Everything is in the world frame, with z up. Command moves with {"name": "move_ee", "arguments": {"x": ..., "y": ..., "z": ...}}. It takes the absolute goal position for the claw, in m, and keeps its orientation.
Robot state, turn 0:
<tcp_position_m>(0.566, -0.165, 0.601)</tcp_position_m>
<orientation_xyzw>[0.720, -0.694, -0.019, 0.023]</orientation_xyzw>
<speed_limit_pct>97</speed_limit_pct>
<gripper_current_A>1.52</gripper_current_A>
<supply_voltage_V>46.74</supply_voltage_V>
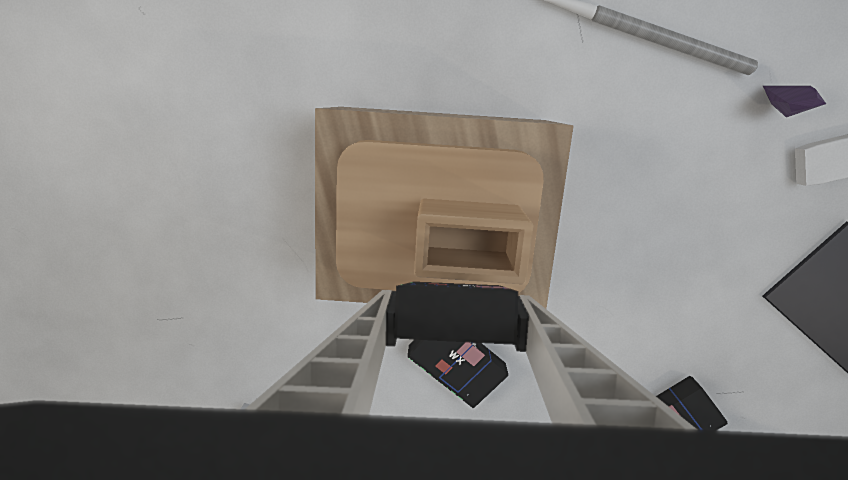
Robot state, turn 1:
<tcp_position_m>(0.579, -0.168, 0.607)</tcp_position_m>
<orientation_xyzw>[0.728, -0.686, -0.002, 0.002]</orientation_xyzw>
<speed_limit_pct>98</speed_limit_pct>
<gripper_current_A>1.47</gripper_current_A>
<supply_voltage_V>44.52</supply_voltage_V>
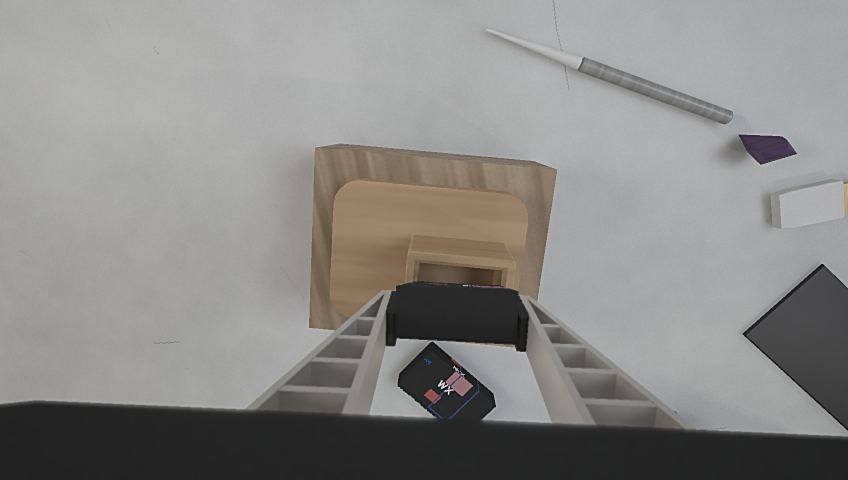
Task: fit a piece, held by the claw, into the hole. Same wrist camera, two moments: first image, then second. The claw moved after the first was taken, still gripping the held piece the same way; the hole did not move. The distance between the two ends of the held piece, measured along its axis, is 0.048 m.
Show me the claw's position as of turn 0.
(0.566, -0.165, 0.601)

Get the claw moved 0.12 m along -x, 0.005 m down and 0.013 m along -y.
{"name": "move_ee", "arguments": {"x": 0.459, "y": -0.181, "z": 0.602}}
